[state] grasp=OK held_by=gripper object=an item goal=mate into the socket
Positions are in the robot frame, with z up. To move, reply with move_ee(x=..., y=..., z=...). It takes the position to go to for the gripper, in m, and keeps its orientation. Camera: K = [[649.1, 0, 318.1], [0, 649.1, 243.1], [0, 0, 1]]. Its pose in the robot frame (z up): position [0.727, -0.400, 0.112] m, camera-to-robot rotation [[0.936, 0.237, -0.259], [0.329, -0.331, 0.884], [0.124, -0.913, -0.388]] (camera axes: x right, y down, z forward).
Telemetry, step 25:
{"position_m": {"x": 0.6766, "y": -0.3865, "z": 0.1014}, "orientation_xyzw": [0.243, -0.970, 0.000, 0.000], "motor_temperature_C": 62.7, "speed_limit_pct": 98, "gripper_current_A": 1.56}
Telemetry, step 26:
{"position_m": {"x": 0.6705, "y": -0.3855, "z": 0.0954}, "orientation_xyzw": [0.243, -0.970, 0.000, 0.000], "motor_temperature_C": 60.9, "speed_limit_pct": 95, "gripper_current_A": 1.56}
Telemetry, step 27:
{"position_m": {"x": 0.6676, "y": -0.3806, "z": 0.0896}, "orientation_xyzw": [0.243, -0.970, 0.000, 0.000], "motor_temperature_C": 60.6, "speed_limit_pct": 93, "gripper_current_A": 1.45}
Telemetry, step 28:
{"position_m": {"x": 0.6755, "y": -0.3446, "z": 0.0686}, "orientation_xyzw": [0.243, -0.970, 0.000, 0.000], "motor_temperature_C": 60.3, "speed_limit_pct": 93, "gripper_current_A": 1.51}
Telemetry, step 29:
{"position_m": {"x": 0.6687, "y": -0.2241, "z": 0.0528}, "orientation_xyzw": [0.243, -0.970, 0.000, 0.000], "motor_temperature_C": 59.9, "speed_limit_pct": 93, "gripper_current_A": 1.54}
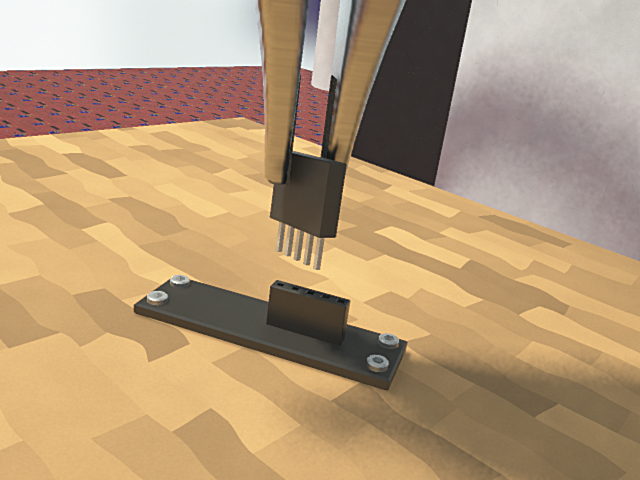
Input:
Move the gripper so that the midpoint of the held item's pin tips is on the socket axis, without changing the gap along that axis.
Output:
move_ee(x=0.6727, y=-0.2188, z=0.0528)
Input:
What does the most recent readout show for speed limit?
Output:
93%
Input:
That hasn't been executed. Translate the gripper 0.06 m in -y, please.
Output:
move_ee(x=0.6687, y=-0.2841, z=0.0528)
